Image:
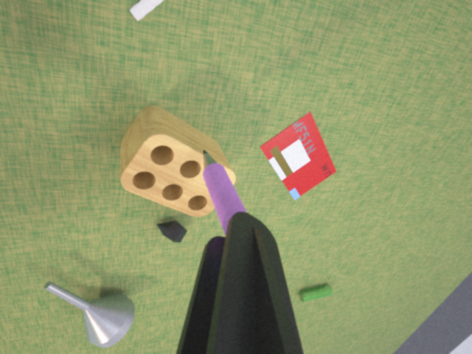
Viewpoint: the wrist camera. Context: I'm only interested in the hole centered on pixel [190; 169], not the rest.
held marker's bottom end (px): [204, 150]
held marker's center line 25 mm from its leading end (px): [213, 171]
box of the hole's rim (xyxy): [179, 160, 201, 178]
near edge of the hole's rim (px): [186, 161]
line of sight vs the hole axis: 34 degrees
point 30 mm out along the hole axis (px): [199, 196]
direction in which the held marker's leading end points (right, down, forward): [-0.31, -0.55, 0.78]
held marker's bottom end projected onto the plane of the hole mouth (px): [203, 148]

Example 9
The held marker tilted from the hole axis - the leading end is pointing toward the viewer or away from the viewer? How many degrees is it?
1 degree away

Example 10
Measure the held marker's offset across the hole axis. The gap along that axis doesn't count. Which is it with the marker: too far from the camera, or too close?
Too close to the camera, 11.5 mm.
